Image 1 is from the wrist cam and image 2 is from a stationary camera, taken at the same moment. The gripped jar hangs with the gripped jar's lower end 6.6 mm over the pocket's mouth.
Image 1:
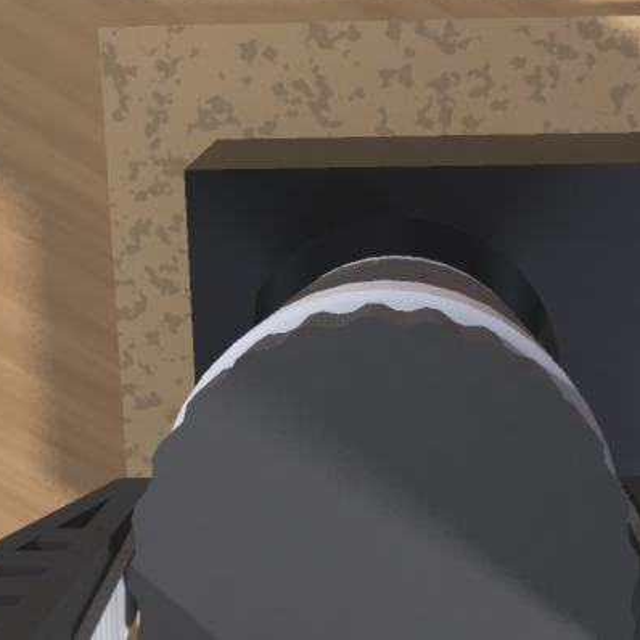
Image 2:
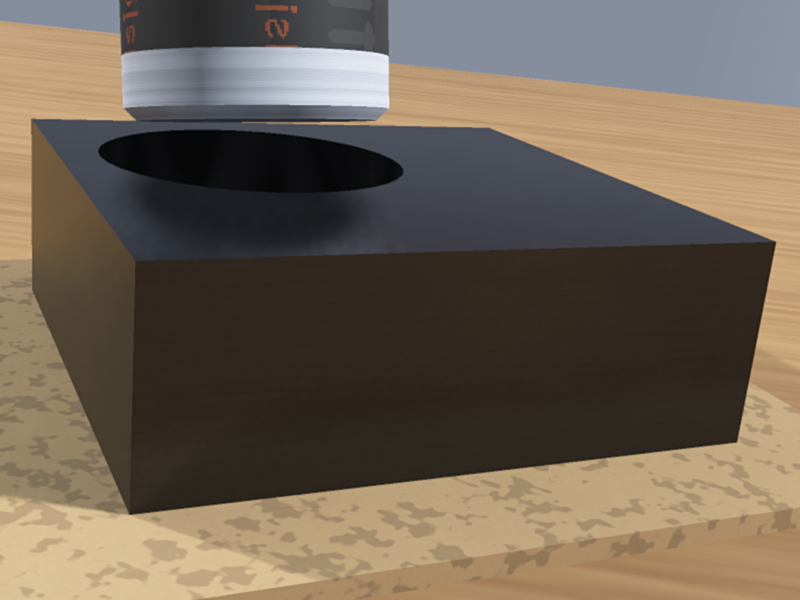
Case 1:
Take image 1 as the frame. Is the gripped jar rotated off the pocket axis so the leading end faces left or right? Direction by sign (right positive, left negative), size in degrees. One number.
1
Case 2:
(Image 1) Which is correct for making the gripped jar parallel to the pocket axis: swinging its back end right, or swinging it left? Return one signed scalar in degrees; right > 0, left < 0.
1
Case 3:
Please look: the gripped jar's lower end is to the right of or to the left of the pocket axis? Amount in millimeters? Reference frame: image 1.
Right, 0.1 mm
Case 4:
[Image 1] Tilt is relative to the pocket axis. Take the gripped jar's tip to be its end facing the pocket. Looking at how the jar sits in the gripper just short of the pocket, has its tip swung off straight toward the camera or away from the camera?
Its tip has swung 11° away from the camera.
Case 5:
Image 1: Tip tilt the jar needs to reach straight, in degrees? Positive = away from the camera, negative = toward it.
-11°
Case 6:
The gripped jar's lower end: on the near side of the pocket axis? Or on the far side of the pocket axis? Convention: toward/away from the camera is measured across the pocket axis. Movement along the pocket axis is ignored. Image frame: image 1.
Far side
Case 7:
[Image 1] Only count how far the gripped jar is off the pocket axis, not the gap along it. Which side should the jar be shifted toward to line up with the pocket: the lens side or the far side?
the lens side
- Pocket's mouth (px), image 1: (396, 375)
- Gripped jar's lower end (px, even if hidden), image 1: (396, 398)
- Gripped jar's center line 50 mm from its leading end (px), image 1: (389, 478)
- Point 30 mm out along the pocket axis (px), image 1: (396, 453)
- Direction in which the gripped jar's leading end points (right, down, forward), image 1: [0.07, 0.00, 1.00]
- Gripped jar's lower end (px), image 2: (258, 120)
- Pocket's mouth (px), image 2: (253, 157)
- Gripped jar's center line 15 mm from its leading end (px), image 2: (256, 29)
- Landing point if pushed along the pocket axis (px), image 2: (256, 159)
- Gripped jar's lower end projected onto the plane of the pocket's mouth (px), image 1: (396, 383)
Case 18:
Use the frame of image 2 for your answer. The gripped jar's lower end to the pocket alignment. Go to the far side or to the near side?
Far side
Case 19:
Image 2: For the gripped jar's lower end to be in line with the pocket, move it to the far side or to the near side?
Far side
